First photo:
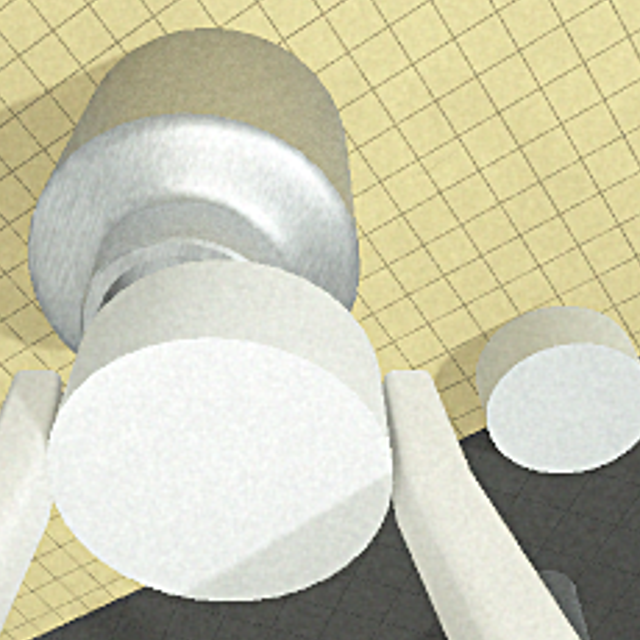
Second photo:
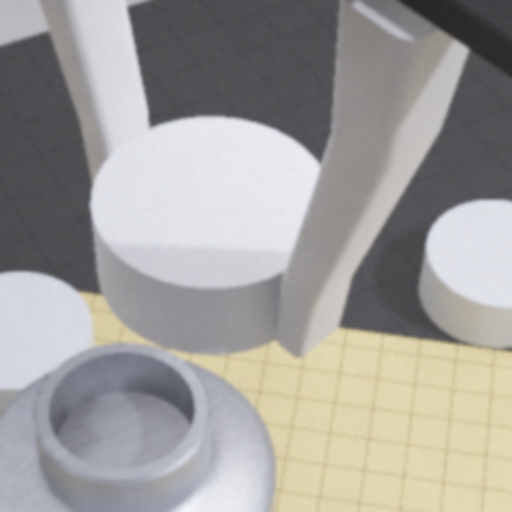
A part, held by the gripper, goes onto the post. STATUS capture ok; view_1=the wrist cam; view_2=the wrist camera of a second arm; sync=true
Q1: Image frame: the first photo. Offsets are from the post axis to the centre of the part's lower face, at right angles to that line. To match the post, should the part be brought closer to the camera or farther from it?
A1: Farther

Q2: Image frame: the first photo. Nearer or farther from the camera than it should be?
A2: nearer

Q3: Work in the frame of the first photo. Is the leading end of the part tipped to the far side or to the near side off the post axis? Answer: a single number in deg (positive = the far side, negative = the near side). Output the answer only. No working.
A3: -0.1

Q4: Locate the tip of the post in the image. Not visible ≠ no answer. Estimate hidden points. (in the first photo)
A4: (181, 330)

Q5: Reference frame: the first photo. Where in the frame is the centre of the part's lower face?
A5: (226, 392)

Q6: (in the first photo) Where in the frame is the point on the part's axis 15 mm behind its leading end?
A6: (220, 455)

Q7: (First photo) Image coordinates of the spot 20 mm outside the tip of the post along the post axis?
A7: (170, 388)

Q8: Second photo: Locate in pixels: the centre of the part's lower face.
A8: (211, 269)

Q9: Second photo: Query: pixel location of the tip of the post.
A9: (122, 408)

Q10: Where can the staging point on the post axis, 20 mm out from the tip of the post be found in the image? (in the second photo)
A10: (117, 354)

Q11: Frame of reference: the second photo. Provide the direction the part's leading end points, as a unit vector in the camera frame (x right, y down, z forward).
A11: [-0.01, 0.56, 0.83]

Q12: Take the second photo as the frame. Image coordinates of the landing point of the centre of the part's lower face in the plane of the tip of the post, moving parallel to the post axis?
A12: (210, 395)

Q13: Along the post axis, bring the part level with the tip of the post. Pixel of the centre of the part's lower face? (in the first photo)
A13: (240, 256)

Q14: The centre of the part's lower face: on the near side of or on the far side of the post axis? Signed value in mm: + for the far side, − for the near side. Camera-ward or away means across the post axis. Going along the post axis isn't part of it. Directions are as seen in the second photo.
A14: 2.8

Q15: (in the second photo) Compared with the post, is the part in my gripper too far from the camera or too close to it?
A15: It's too far from the camera.
